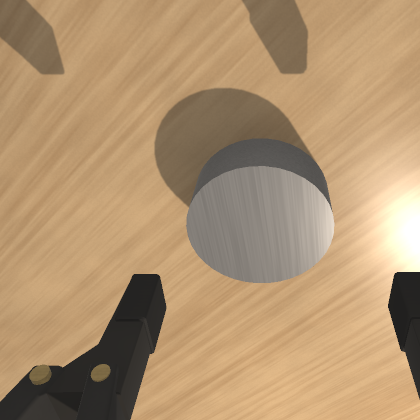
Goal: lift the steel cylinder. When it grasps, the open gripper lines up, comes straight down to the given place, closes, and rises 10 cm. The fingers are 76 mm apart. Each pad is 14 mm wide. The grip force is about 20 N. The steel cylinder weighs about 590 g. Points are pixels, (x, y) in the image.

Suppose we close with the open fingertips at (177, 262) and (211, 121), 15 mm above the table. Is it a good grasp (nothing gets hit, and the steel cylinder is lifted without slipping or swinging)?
No
